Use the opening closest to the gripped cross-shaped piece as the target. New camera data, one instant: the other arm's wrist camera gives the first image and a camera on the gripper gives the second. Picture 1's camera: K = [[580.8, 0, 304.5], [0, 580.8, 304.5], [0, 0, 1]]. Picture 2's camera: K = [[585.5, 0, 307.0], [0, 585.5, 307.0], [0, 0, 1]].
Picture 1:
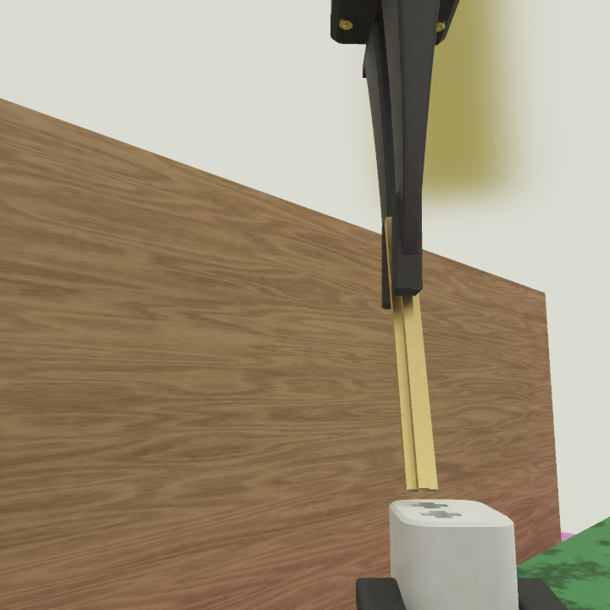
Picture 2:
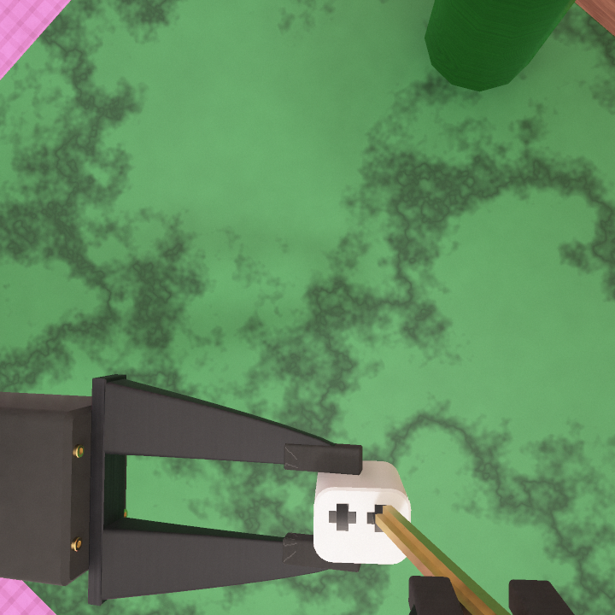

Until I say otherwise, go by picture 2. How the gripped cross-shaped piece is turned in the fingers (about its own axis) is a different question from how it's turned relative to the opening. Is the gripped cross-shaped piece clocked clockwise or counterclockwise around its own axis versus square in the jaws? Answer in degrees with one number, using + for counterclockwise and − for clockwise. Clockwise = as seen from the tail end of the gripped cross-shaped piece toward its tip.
1

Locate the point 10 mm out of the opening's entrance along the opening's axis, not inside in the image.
(383,529)

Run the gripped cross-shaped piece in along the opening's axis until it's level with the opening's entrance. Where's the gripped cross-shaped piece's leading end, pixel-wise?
(385,514)

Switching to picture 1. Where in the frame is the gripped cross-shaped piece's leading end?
(421,492)

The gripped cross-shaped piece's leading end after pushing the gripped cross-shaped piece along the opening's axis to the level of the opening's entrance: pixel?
(421,504)

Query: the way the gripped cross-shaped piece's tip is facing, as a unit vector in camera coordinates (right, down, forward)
[0.01, 0.91, -0.42]

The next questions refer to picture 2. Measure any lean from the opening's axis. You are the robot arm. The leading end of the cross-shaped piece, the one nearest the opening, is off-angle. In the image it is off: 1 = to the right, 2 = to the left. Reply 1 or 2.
2

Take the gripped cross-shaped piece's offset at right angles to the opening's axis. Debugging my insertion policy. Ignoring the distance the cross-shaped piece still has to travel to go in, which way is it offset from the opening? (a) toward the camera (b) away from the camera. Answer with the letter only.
a

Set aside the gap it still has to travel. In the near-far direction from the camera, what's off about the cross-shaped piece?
It's too near the camera.

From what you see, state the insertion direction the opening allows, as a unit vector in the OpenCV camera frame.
[0.05, 0.01, 1.00]

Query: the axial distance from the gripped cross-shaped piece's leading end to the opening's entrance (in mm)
2.9 mm

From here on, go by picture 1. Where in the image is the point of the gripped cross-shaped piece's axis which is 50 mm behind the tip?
(405,309)

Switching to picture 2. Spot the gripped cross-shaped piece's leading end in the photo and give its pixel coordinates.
(386,517)

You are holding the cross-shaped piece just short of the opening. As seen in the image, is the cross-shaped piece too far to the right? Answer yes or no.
Yes

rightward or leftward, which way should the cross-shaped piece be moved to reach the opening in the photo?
leftward

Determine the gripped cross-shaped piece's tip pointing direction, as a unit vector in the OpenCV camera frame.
[-0.20, 0.02, 0.98]

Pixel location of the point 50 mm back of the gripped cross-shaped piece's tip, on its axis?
(458,588)

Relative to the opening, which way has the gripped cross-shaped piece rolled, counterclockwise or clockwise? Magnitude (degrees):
Counterclockwise, 1°

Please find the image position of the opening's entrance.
(380,518)

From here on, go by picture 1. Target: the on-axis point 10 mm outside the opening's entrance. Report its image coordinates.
(427,463)

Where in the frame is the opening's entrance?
(429,505)
